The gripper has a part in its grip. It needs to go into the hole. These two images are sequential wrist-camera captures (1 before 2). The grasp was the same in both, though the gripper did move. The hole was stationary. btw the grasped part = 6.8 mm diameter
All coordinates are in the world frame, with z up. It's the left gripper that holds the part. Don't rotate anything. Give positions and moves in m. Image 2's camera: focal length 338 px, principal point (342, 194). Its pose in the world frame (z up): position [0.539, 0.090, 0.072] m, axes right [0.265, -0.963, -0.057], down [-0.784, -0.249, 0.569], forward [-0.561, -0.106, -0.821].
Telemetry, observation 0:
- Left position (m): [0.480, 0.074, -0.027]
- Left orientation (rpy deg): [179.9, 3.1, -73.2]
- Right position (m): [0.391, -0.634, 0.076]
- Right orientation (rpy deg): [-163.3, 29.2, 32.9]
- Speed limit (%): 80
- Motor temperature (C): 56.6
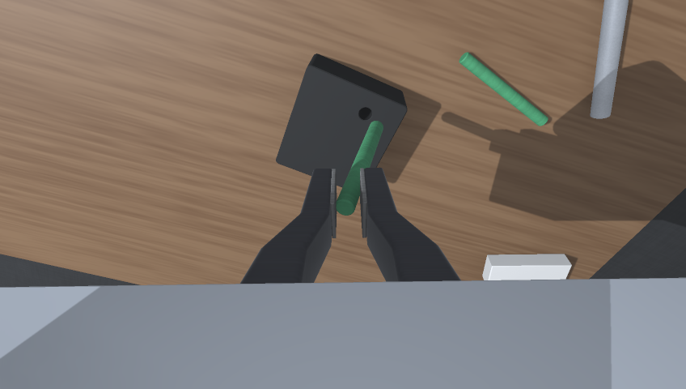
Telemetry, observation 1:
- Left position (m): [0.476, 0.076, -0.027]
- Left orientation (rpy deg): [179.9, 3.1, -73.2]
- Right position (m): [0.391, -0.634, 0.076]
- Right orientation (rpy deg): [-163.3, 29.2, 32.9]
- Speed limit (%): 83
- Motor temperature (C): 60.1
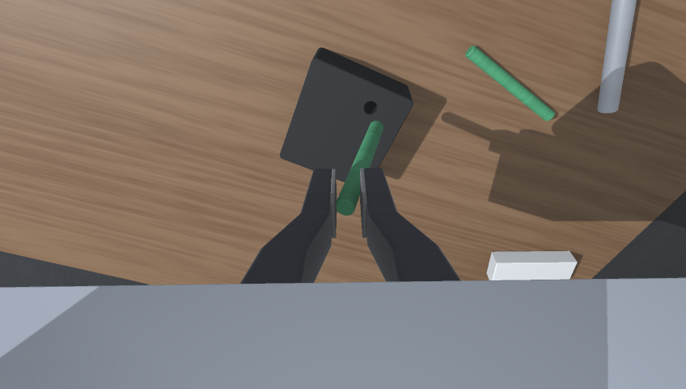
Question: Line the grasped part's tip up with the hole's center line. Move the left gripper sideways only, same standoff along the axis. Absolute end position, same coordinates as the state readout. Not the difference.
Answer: [0.476, 0.079, -0.027]
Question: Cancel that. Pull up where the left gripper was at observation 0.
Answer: [0.480, 0.074, -0.027]
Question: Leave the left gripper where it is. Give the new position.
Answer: [0.476, 0.076, -0.027]
